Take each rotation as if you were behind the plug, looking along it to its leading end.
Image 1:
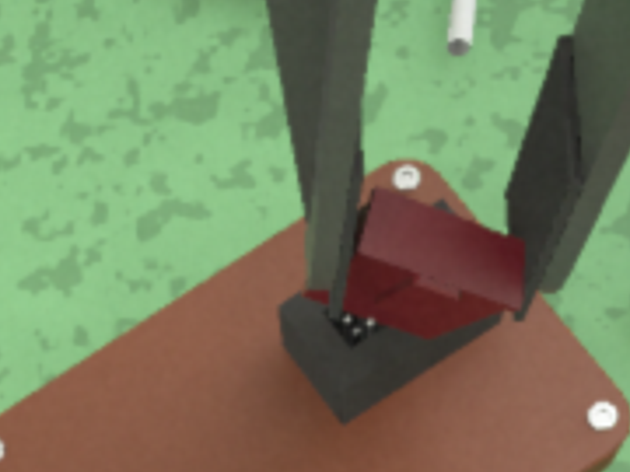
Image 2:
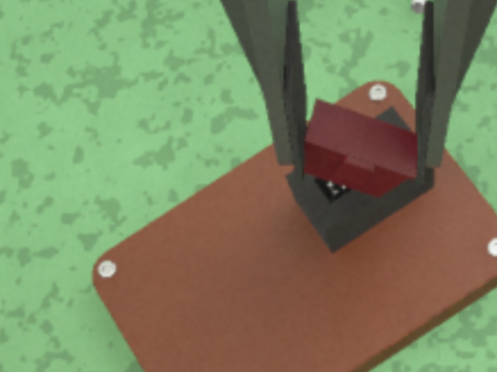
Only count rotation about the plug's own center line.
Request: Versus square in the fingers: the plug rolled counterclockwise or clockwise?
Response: Clockwise
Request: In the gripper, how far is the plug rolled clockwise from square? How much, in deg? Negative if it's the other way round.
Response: 15
